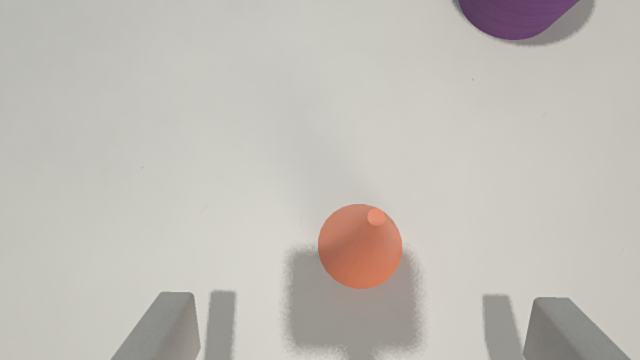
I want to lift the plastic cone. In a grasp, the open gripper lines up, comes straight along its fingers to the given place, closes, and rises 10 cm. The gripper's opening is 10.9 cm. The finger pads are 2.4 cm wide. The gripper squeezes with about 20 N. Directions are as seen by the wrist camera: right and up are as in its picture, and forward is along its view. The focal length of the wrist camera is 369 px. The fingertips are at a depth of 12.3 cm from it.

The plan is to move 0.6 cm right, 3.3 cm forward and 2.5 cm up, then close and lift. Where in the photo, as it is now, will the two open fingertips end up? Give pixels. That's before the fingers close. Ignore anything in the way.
(236, 234) and (496, 236)

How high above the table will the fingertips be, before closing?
2.2 cm

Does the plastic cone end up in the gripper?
Yes

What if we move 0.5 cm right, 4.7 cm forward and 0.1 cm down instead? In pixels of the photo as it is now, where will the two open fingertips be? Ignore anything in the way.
(242, 284) and (479, 287)

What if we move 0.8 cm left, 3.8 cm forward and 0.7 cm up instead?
(208, 272) and (457, 276)

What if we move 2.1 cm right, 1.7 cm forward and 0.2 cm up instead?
(266, 297) and (555, 302)
